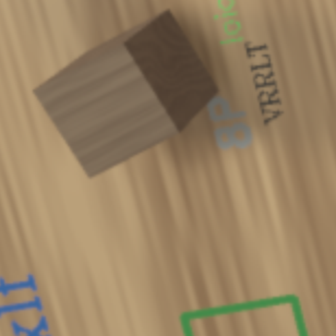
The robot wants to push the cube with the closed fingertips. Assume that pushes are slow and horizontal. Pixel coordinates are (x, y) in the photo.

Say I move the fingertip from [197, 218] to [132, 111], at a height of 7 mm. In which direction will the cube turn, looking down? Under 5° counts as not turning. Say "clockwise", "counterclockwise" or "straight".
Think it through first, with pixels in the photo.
In the photo, it goes mostly up.
The center of mass is at [130, 90]. Projected to the push's height, it's at [139, 82].
The push's line passes left of the center of mass.
Pushing up, left of the center of mass, turns it clockwise.
Answer: clockwise
